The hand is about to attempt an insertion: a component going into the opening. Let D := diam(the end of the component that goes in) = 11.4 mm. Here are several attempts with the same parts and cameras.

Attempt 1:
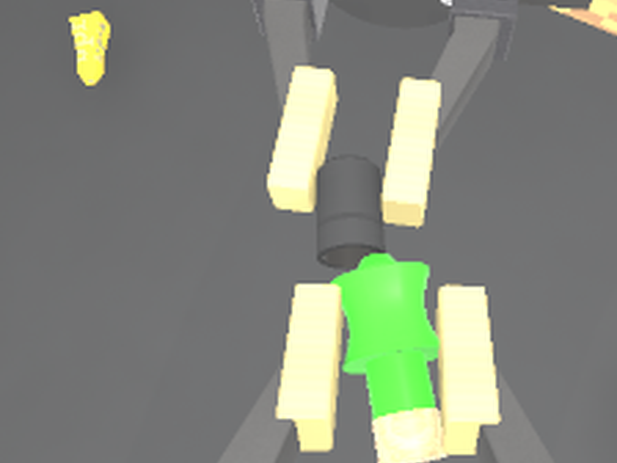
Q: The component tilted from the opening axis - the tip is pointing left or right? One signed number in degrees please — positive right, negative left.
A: -7

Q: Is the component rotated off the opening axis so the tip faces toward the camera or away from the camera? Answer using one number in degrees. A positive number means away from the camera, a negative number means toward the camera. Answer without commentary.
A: 0

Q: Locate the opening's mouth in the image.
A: (351, 257)

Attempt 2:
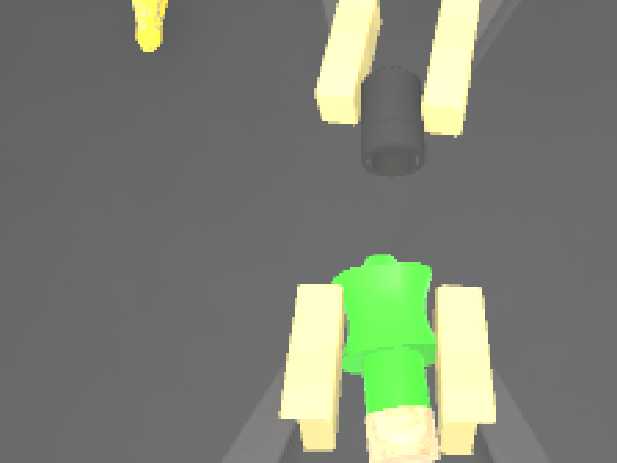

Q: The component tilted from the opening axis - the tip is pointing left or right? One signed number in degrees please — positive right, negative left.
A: -5

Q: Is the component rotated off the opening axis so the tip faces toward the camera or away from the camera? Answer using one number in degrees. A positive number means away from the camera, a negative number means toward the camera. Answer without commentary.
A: 5

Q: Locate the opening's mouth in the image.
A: (393, 161)
